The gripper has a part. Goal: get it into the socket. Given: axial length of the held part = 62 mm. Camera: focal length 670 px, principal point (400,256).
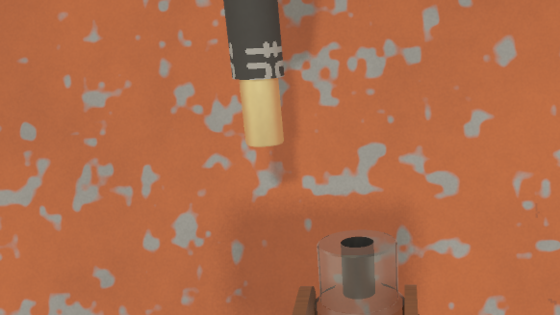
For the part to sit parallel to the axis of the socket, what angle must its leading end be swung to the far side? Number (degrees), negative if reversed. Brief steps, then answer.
If it were straight, the part would be seen about 79° from end-on
It's seen about 79° from end-on
Its back end leans 79 - 79 = 0°
=> 0
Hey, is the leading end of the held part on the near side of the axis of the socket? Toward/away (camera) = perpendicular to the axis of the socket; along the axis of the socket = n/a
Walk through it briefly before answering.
Leading end at (265,143), socket at (357,242)
Gap along the axis ≈ 24.7 mm
Pushed straight in, it lands at (276,265)
Its miss has a component of 18.1 px to the near side
Scale that way ≈ 1.63 px/mm
Offset = 18.1 / 1.63 = 11.1 mm
=> Yes
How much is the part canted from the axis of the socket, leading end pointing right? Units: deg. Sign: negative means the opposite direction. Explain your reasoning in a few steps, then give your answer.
Leading end at (265,143)
20 mm back along its center line: (253,31)
If it were straight, that would be at (255,31)
The difference has a component of 1.3 px left
At about 5.72 px/mm, that's 1.3 / 5.72 = 0.2 mm
Its back end leans asin(0.2 / 20) = 1° that way, so its leading end points right
=> +1
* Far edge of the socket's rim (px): (355,236)
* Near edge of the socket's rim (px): (358,247)
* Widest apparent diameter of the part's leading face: 38 px
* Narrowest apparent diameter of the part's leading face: 7 px
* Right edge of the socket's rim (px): (373,240)
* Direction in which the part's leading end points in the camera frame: [0.03, 0.93, 0.36]
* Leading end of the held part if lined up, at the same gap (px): (352,129)
